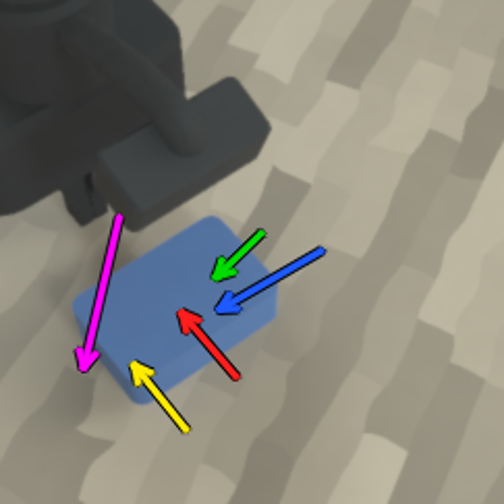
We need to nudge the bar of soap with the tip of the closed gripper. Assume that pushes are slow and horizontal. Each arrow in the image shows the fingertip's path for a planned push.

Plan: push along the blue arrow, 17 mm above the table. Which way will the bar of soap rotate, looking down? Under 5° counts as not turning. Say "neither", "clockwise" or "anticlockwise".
clockwise
